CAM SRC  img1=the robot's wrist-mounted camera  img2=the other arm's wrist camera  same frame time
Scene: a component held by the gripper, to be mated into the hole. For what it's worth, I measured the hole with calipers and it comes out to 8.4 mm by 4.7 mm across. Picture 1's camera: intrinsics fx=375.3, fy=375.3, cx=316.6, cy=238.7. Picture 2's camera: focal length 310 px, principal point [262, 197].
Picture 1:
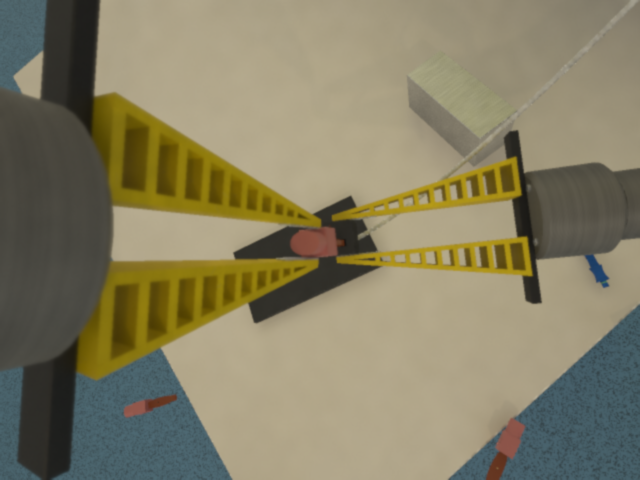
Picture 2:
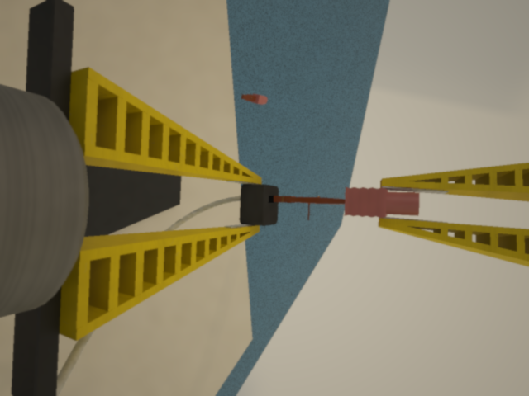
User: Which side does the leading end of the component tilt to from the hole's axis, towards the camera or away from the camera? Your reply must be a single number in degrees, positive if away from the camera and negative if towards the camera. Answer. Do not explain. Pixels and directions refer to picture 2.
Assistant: 0
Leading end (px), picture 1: [338, 243]
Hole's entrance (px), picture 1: [339, 243]
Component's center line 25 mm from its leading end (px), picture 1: [330, 243]
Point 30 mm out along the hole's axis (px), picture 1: [329, 243]
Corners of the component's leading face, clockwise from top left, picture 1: [333, 241], [344, 240], [344, 245], [333, 247]
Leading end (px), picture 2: [275, 199]
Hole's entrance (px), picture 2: [271, 199]
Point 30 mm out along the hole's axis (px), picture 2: [319, 200]
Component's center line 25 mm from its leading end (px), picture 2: [316, 200]
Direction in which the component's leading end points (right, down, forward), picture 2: [-0.91, -0.03, 0.42]
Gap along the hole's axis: 3 mm
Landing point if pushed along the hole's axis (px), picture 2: [271, 198]
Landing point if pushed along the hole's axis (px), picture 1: [339, 243]

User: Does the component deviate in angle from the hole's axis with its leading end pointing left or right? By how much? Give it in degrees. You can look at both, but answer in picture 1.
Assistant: 0 degrees

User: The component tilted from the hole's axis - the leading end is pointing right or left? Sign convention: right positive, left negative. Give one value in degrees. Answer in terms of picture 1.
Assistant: 0
